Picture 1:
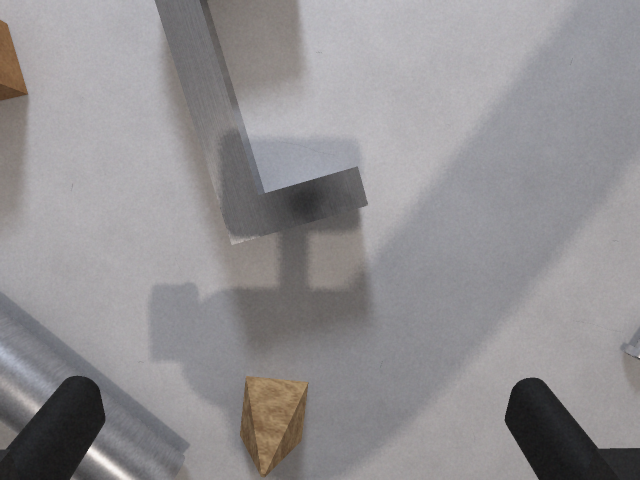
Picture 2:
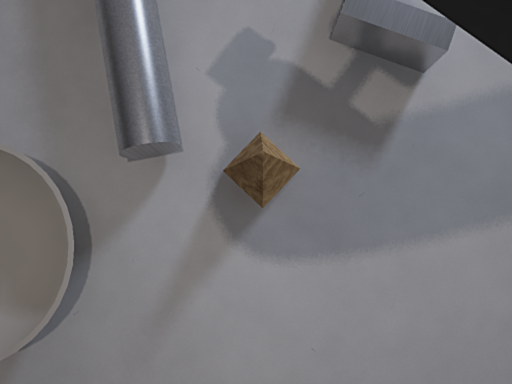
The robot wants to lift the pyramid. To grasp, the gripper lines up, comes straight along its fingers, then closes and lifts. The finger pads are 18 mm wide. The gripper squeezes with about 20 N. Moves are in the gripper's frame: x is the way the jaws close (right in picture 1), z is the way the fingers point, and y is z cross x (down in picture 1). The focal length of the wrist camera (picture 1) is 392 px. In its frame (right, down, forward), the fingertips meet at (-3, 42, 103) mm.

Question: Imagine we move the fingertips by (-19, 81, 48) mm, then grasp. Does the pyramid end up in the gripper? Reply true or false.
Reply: true

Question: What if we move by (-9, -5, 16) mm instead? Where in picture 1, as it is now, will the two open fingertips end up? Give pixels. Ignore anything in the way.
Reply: (99, 344) and (455, 346)

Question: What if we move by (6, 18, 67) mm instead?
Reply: (201, 318) and (440, 320)

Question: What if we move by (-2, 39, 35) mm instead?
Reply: (162, 413) and (438, 413)

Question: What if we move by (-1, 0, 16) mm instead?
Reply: (130, 359) and (478, 361)

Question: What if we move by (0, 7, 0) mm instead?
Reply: (110, 419) and (500, 419)
